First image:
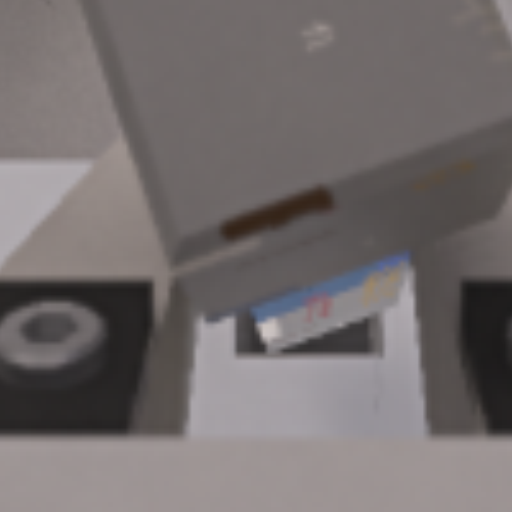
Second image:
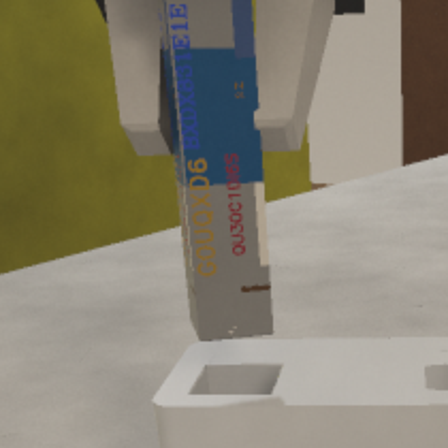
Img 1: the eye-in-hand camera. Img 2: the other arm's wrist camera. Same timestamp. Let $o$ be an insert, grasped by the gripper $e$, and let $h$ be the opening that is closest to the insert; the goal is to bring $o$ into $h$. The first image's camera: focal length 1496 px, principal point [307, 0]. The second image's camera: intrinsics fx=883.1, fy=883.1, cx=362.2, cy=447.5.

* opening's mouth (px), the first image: [307, 282]
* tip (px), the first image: [309, 266]
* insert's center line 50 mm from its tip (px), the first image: [302, 163]
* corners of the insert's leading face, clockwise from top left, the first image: [224, 226], [348, 181], [396, 306], [269, 354]
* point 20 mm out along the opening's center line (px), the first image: [306, 246]
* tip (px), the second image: [231, 329]
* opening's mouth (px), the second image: [237, 378]
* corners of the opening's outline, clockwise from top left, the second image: [206, 365], [282, 364], [271, 393], [188, 394]
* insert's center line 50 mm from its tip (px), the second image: [206, 41]
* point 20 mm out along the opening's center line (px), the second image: [227, 278]
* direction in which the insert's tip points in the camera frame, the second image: [0.02, 0.92, 0.40]
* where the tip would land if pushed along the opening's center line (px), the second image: [236, 378]
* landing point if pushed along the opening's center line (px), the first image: [309, 283]
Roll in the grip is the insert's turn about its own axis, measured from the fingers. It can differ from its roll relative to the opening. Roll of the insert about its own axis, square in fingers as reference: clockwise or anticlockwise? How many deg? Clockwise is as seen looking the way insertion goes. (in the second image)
anticlockwise, 20°
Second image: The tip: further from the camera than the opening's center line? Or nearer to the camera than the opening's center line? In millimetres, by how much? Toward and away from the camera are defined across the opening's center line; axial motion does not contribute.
further, 0.1 mm
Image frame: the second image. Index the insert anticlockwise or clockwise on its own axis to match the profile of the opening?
clockwise
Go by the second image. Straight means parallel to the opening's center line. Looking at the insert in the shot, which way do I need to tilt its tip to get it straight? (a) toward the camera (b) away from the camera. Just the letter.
b
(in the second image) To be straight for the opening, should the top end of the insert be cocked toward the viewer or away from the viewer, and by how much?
Toward the viewer, 2°
